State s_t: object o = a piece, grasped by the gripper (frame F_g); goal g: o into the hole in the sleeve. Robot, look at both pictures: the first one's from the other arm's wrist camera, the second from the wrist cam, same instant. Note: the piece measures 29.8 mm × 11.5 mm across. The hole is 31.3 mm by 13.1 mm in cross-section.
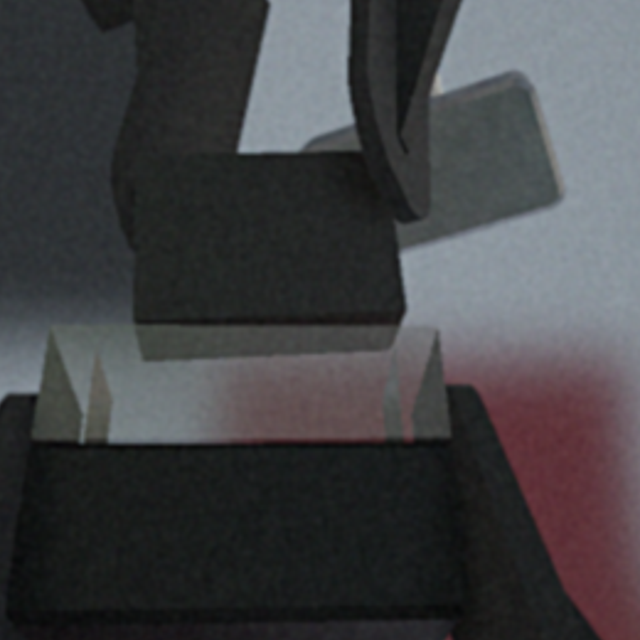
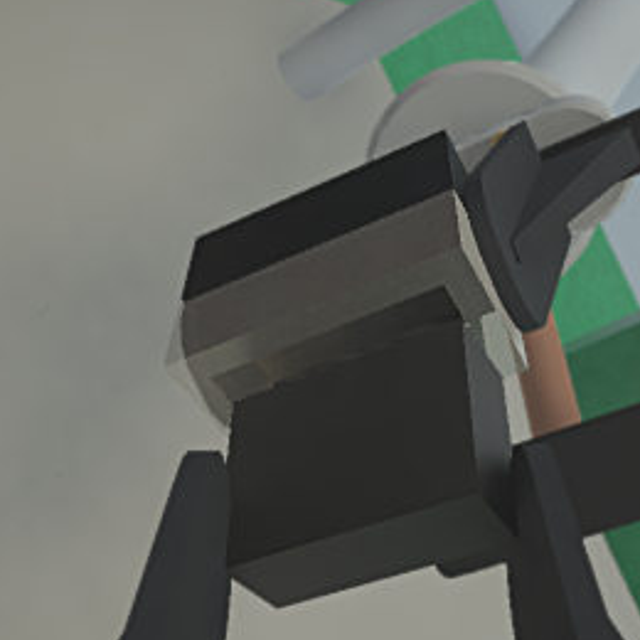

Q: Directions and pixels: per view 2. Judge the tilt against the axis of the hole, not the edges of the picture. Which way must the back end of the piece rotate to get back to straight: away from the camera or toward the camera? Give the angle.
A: Toward the camera, 8°

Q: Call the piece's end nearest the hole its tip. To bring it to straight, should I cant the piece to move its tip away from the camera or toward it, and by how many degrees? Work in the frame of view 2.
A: Tip away from the camera, 8°

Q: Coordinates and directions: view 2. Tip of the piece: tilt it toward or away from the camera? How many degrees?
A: Away, 8°

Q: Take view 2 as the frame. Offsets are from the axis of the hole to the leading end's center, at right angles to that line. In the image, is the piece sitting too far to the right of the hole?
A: Yes

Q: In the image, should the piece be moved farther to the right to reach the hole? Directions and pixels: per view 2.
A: No

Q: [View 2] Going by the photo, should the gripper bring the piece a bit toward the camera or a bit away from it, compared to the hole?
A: A bit away from the camera, 1.2 mm.

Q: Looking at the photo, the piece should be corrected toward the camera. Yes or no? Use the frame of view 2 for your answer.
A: No

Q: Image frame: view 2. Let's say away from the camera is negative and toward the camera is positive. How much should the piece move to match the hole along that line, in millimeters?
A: -1.2 mm

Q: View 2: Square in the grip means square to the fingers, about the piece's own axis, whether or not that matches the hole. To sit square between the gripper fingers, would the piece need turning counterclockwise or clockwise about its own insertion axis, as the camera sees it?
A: Clockwise

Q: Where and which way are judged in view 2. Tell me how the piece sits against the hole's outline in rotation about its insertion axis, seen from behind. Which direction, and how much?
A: Counterclockwise, 2 degrees

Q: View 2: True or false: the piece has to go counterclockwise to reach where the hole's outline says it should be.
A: False.

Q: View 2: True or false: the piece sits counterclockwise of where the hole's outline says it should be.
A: True.
